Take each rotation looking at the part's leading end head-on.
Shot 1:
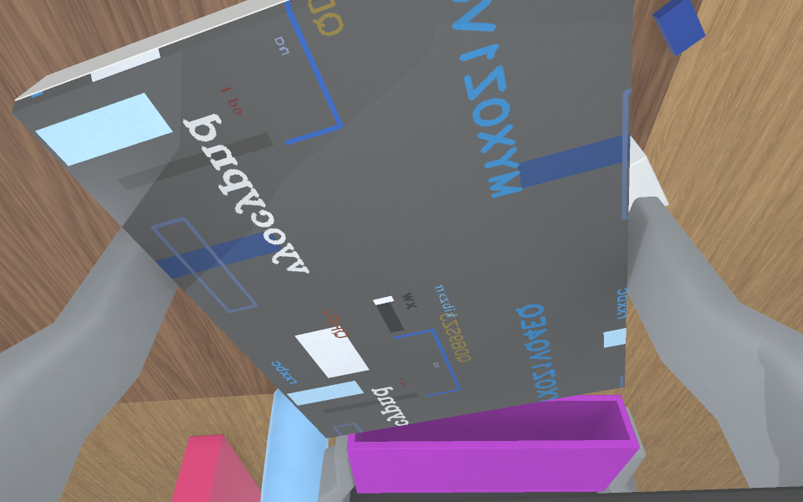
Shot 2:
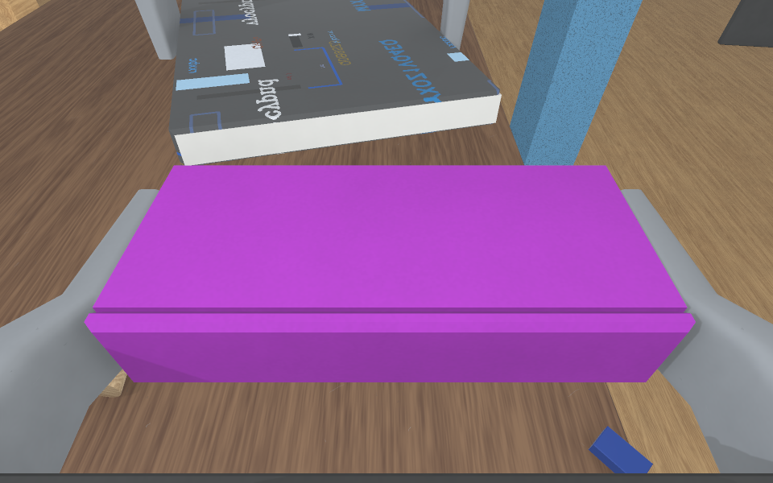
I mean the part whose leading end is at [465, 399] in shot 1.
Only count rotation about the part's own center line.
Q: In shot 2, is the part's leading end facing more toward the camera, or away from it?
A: toward
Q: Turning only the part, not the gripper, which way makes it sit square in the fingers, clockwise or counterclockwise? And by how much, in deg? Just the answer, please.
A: 0 degrees
